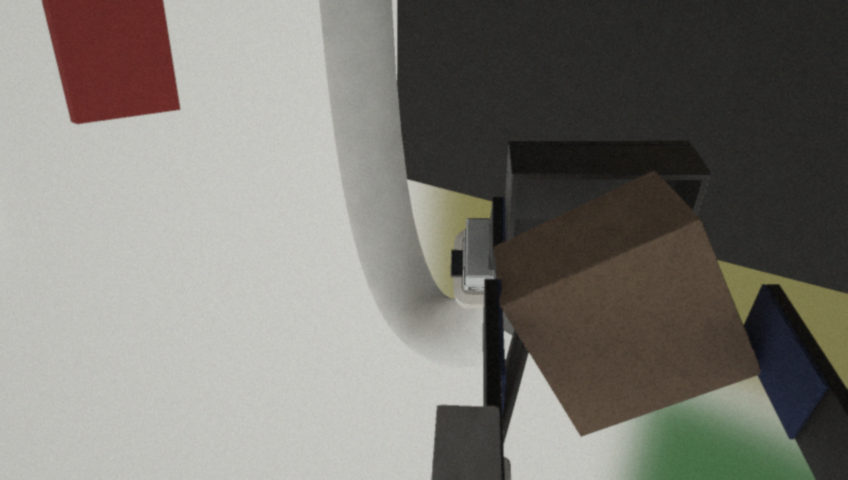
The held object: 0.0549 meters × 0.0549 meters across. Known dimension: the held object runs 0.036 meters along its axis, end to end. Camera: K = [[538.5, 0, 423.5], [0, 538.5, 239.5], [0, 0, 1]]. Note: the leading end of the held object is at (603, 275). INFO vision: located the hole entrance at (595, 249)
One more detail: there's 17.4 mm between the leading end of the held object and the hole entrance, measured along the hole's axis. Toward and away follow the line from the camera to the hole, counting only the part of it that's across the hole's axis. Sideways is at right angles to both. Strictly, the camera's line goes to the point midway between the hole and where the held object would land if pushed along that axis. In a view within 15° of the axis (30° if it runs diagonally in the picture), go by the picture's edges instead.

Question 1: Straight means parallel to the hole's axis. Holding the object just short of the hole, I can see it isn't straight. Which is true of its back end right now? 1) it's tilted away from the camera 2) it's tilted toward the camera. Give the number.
2

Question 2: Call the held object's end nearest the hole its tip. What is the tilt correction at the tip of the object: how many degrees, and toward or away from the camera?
10.4° toward the camera

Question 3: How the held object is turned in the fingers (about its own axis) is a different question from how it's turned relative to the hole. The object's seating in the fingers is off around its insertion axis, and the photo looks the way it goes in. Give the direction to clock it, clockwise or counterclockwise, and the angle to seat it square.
clockwise, 28.9°

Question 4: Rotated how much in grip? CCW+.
+28.9°

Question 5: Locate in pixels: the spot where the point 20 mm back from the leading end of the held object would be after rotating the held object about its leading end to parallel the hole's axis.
(615, 318)

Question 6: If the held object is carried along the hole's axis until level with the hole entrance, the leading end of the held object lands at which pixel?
(594, 243)

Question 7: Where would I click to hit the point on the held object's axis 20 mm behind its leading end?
(618, 308)

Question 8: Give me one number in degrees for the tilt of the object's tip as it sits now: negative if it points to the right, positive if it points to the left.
+4.9°

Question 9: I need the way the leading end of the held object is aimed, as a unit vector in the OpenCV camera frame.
[0.07, -0.44, 0.89]

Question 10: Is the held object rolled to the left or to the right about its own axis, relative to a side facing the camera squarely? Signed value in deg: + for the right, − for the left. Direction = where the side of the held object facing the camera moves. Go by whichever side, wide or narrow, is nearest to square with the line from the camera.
-1.9

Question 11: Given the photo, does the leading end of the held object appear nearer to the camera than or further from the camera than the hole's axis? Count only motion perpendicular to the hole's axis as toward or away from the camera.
Nearer

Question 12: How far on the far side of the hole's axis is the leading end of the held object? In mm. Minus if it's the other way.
-3

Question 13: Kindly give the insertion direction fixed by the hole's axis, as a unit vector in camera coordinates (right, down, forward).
[0.08, -0.61, 0.79]

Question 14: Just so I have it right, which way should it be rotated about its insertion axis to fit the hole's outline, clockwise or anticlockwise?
Clockwise

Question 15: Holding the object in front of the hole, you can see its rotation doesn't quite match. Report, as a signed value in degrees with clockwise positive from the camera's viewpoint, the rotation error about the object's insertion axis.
-28.8 degrees

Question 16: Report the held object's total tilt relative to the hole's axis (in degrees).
11.5
